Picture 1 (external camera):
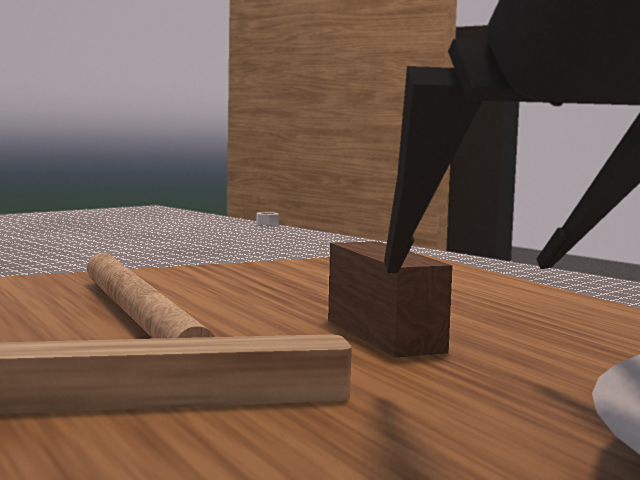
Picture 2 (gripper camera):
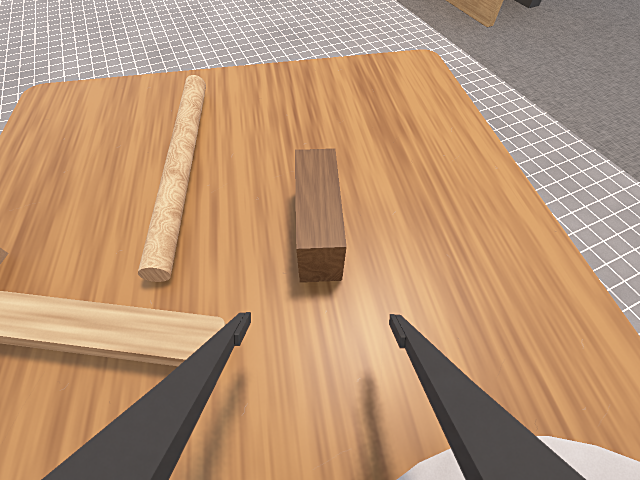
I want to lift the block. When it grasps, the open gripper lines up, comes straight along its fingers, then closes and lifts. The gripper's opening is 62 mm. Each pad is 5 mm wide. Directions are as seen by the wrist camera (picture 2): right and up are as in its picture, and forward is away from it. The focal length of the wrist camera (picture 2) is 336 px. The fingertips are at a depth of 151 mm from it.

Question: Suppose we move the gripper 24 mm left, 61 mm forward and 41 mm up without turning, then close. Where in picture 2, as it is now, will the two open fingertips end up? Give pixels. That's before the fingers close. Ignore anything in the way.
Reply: (233, 230) and (331, 231)

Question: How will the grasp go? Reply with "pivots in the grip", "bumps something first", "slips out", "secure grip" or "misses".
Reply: bumps something first
